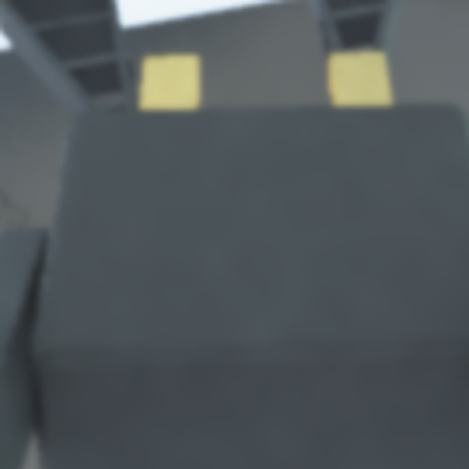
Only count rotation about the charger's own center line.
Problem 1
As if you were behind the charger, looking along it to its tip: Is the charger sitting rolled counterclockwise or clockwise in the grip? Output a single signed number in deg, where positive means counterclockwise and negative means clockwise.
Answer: -4
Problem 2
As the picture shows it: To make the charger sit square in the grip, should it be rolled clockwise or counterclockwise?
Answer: Counterclockwise
